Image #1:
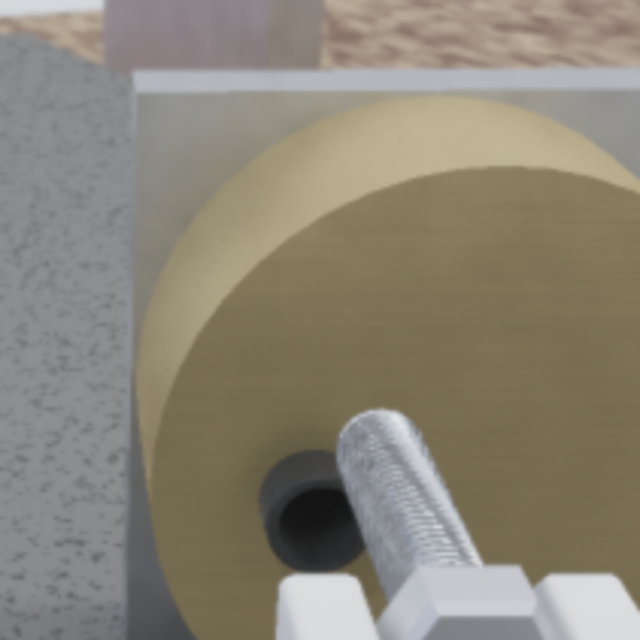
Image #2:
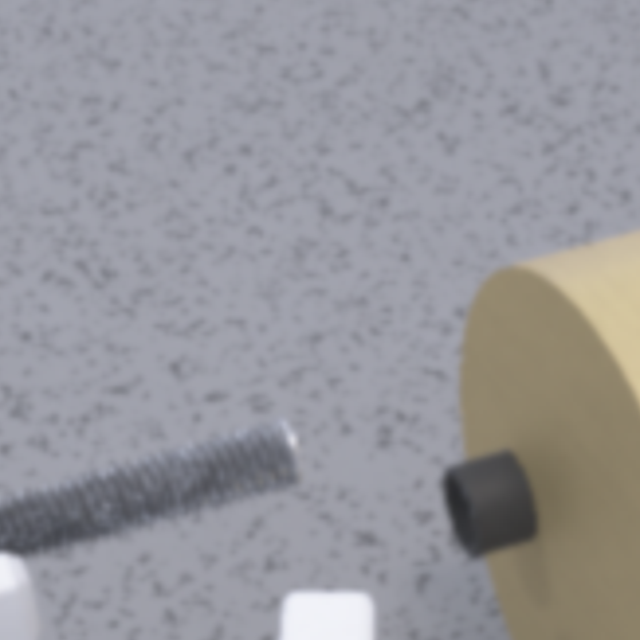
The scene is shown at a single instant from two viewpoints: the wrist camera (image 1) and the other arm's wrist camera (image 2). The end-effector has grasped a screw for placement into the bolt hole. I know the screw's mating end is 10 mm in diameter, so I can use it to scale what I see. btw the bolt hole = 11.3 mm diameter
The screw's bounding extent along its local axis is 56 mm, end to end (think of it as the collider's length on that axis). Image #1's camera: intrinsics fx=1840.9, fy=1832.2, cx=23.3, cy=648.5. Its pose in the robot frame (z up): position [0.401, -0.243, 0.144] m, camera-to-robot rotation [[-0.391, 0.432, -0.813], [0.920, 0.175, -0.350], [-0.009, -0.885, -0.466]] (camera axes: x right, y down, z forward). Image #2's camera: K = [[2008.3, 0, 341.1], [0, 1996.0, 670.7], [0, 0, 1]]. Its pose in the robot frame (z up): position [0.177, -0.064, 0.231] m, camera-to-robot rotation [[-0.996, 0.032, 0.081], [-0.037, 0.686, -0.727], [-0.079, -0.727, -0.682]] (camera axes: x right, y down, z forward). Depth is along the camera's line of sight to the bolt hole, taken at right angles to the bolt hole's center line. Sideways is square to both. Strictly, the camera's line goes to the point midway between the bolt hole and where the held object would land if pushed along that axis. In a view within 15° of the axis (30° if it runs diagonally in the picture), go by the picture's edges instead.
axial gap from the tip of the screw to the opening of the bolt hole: 25 mm
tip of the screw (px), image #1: [377, 448]
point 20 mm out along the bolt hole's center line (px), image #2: [332, 550]
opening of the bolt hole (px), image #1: [320, 526]
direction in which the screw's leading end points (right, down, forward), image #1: [0.01, -0.47, 0.88]
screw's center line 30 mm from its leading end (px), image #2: [79, 511]
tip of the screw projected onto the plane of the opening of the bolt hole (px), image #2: [459, 404]
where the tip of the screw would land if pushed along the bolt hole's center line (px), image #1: [346, 375]
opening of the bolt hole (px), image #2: [459, 512]
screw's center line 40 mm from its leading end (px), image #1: [443, 603]
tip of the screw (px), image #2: [291, 451]
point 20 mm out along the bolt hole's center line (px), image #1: [342, 592]

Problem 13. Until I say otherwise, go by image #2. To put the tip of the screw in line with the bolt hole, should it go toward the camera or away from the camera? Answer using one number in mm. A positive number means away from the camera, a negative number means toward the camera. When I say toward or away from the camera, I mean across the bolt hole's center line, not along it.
15

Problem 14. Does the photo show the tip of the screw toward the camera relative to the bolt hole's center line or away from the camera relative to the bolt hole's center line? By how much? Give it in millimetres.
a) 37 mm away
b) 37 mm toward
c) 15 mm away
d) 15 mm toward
d

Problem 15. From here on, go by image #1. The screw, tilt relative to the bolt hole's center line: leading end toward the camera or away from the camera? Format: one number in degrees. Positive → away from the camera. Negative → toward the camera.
0.0

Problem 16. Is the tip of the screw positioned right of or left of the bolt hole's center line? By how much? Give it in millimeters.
right, 10 mm

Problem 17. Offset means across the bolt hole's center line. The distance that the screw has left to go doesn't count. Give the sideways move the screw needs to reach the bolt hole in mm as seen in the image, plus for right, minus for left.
-10 mm
